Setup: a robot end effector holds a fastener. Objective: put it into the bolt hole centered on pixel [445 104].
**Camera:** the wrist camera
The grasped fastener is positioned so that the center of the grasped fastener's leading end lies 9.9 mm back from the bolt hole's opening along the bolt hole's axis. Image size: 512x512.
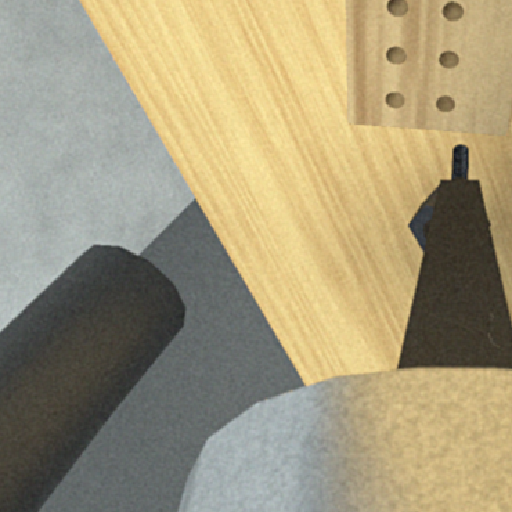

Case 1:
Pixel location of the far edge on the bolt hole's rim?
(445, 112)
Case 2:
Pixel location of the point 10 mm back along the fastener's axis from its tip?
(459, 176)
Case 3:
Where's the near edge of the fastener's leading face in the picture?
(461, 143)
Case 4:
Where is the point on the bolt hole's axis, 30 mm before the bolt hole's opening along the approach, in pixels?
(440, 183)
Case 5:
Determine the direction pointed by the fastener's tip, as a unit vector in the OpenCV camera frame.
[0.02, -0.66, 0.75]
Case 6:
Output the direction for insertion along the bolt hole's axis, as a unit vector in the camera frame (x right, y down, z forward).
[0.02, -0.66, 0.75]
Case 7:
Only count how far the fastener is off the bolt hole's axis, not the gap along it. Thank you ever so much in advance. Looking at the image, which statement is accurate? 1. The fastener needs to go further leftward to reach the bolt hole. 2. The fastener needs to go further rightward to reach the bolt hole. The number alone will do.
1
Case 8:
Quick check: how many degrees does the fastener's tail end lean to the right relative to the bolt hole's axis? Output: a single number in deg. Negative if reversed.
0.0
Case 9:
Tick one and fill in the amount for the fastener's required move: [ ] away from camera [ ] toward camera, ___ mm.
Toward camera, 6.2 mm
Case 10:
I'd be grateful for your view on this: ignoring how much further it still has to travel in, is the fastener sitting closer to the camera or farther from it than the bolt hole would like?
farther
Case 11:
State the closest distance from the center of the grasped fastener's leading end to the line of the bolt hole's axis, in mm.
7.5 mm
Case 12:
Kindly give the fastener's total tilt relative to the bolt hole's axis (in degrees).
0.0°
